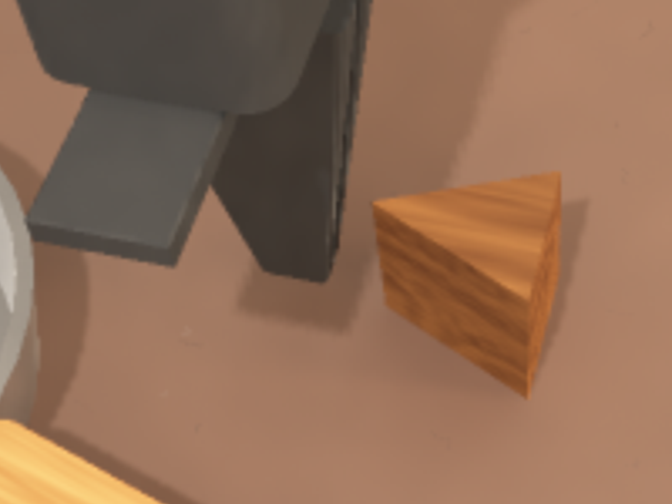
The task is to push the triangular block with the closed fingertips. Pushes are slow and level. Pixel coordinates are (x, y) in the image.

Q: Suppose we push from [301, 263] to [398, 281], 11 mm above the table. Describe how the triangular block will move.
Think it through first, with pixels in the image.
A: In the image, it goes mostly right.
The center of mass is at [488, 277]. Projected to the push's height, it's at [489, 299].
The push's line passes through the center of mass.
Pushing right, through the center of mass, slides it with almost no turn.
Answer: It slides along with almost no turn.
